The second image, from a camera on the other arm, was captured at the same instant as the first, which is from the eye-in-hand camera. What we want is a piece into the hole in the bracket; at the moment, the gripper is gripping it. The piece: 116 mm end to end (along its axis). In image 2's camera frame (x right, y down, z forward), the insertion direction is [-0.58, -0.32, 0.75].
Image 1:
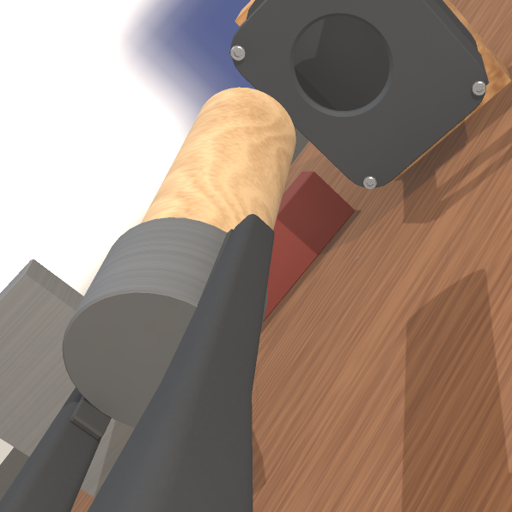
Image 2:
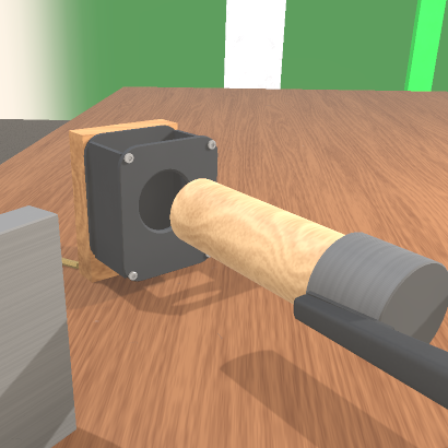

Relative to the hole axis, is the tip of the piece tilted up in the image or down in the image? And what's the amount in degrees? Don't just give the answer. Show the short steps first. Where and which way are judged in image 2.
Tip at (197, 210)
50 mm back along its center line: (271, 246)
If it were straight, that would be at (274, 244)
The difference has a component of 3.5 px down in the image
At about 2.52 px/mm, that's 3.5 / 2.52 = 1.4 mm
Its back end leans asin(1.4 / 50) = 2° that way, so its tip points up in the image
Answer: up, 2 degrees
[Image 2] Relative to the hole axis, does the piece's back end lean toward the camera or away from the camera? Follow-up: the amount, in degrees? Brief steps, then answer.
Tip at (197, 210)
50 mm back along its center line: (271, 246)
If it were straight, that would be at (274, 244)
The difference has a component of 1.6 px toward the camera
At about 1.64 px/mm, that's 1.6 / 1.64 = 1.0 mm
Its back end leans asin(1.0 / 50) = 1° that way, so its tip points away from the camera
Answer: toward, 1 degree
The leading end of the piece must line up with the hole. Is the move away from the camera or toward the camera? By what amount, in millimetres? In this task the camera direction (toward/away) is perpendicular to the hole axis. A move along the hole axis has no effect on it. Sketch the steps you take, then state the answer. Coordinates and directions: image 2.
Image 2: tip at (197, 210), hole at (165, 201)
Image 1: tip at (246, 135), hole at (341, 66)
Let g be the gap along the axis, d the offset away from image 2's camera, and s the offset downward in image 2
s ≈ -2.3 mm
In image 2 it looks 15.2 mm out along the axis: 0.62 g + 0.78 d = 15.2
In image 1 it looks -25.3 mm across the axis (right is positive): 0.91 d + 0.42 s = -25.3
Solving: g = 58.2 mm, d = -26.7 mm
Answer: away, 26.7 mm
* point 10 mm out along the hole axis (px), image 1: (340, 75)
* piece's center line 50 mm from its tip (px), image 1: (216, 212)
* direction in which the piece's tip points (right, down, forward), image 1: [0.00, -0.59, 0.81]
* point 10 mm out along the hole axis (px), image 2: (176, 206)
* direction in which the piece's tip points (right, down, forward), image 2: [-0.56, -0.34, 0.76]
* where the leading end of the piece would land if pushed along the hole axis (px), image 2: (132, 182)
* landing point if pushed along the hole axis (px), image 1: (269, 76)
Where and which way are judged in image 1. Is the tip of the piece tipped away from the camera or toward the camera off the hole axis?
toward
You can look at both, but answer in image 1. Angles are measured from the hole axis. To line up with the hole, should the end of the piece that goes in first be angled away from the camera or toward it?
away
